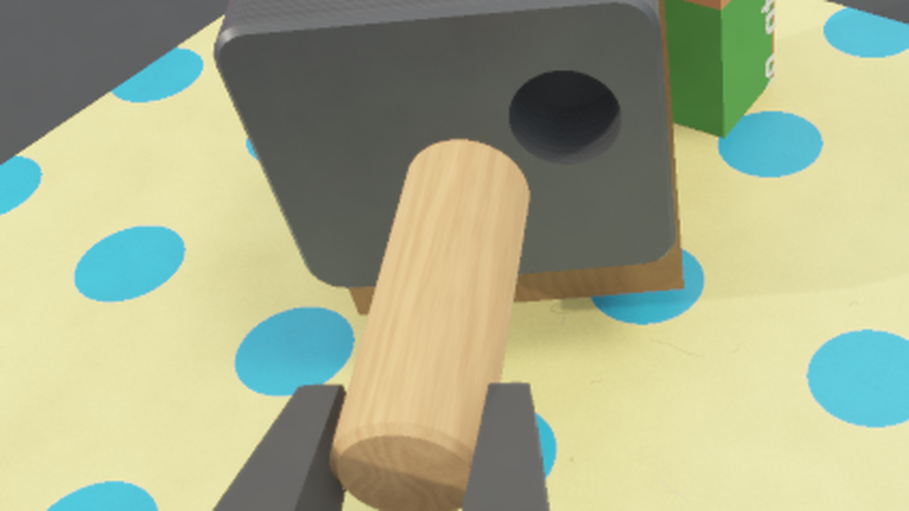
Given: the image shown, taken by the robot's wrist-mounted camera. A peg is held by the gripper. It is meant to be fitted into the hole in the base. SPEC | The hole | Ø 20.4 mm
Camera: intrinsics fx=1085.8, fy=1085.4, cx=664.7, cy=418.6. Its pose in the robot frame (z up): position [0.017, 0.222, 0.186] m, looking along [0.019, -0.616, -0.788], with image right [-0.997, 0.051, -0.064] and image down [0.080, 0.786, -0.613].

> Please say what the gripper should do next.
Swing the peg's back end 4.2° right, pivoting on its leading end. Shift the peg 15.9 mm right and 1.0 mm farther from the camera. Then push it straight in.
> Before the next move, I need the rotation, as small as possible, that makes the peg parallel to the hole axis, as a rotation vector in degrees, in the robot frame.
[-2, 0, 4]
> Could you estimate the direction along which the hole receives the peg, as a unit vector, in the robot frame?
[0.00, -1.00, 0.00]
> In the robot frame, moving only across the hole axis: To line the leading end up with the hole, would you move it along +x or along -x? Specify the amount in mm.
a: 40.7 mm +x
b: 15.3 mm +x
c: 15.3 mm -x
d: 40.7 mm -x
c
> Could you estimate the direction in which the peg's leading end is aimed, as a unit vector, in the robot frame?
[-0.07, -1.00, -0.04]
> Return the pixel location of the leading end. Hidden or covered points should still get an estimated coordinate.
[469, 186]
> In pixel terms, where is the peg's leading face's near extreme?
[469, 142]
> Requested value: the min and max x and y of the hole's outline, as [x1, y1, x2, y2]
[508, 70, 621, 164]
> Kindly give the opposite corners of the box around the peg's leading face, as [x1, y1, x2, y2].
[415, 142, 522, 228]
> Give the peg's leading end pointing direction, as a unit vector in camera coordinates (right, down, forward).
[0.02, -0.76, 0.65]
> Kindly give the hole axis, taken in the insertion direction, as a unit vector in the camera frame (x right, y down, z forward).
[-0.05, -0.79, 0.62]
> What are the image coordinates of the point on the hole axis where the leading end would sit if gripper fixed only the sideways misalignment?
[564, 199]
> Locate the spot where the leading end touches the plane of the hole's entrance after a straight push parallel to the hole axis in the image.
[476, 106]
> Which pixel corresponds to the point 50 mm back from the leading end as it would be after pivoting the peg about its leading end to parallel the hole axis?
[447, 425]
